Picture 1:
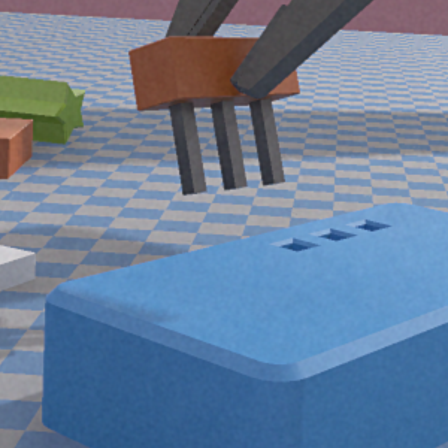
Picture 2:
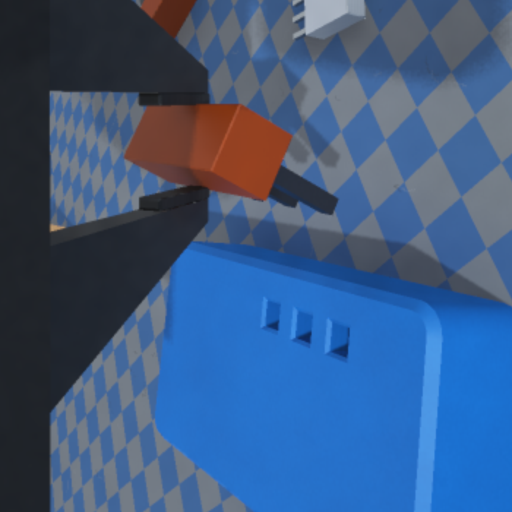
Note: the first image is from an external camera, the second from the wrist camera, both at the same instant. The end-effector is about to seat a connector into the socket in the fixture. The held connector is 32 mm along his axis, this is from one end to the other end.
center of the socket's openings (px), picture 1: [333, 234]
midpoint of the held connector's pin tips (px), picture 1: [235, 188]
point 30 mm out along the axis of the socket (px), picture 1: [341, 86]
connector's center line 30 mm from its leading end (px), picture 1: [213, 51]
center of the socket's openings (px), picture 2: [301, 326]
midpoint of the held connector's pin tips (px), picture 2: [293, 199]
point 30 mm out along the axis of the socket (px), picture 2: [174, 325]
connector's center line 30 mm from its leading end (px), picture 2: [182, 137]
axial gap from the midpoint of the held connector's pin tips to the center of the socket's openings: 4.7 mm
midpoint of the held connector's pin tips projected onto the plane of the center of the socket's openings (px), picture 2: [311, 201]
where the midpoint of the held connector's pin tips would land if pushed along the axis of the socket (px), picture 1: [234, 210]
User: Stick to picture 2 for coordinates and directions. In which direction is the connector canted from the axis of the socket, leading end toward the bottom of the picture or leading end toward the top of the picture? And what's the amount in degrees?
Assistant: down, 19 deg
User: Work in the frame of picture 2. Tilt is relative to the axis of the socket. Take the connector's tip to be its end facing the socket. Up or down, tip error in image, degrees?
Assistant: Down 19°
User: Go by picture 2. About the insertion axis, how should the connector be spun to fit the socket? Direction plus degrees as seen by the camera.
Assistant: CCW 2°
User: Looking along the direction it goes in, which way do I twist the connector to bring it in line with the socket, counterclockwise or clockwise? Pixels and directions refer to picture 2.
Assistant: Twist it 2° counterclockwise.
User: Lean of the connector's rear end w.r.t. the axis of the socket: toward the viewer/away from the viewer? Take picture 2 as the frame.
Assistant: toward
